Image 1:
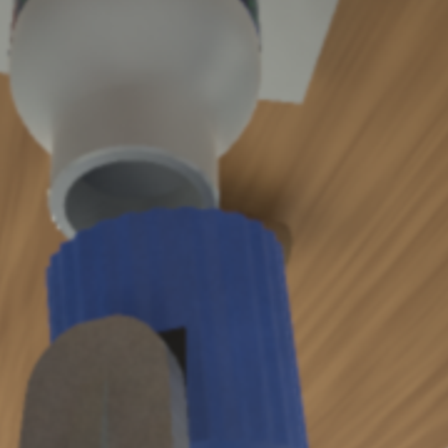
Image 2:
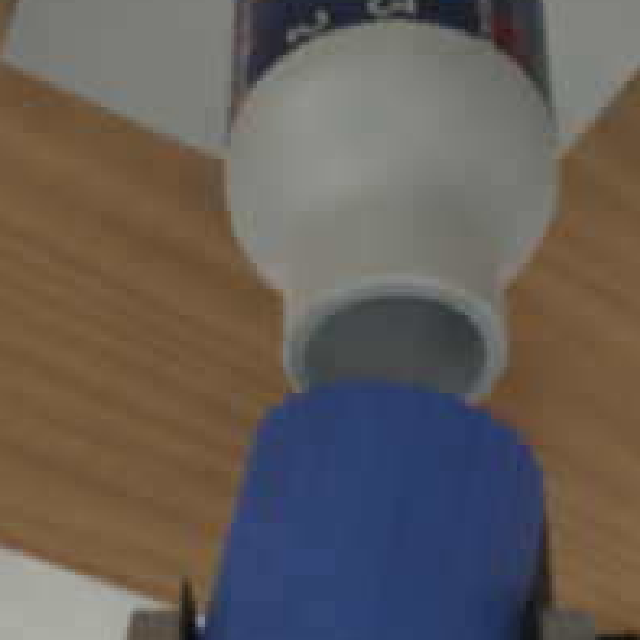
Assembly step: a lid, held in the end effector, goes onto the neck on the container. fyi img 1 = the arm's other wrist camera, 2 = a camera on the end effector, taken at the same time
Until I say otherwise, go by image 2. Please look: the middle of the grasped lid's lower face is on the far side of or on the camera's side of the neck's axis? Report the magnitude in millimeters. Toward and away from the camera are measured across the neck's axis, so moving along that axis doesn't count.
Far side, 5 mm

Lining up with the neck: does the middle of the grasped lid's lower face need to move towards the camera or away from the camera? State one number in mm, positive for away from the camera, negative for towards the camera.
-5

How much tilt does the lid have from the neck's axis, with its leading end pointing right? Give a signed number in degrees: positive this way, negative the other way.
11

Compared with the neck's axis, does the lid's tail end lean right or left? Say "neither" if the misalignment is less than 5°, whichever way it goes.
Left
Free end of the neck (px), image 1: (133, 210)
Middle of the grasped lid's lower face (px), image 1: (164, 269)
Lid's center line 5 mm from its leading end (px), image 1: (167, 304)
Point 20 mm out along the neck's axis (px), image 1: (132, 331)
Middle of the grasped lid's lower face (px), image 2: (397, 477)
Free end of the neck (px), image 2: (394, 361)
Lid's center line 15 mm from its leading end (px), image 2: (371, 600)
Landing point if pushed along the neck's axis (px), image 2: (395, 390)
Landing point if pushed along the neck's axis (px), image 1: (164, 200)
